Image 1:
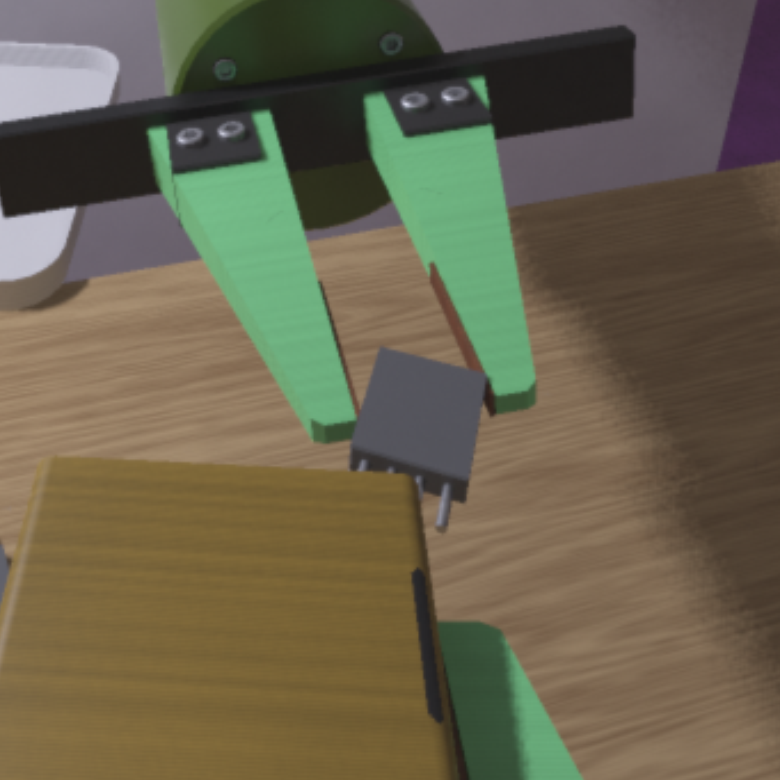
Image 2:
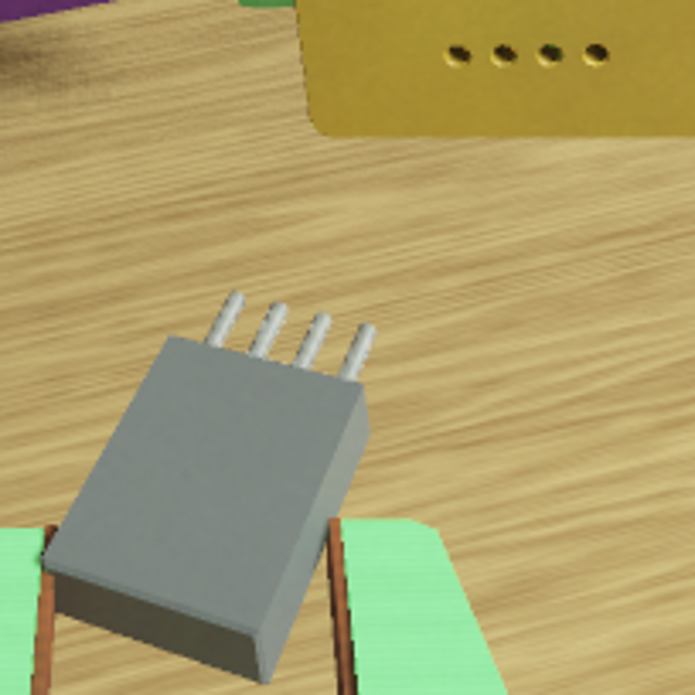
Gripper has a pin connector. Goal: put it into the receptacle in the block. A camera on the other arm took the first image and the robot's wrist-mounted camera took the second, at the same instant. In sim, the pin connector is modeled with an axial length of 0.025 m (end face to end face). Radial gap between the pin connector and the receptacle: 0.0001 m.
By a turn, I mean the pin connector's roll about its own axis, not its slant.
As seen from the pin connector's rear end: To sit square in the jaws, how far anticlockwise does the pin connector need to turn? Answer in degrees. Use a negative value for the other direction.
-8

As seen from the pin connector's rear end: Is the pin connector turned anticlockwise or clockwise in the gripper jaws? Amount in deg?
Anticlockwise, 8°

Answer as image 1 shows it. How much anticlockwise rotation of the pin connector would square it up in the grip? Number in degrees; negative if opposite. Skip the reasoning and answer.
+8

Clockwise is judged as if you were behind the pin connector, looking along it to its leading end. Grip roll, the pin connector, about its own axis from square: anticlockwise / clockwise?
Anticlockwise
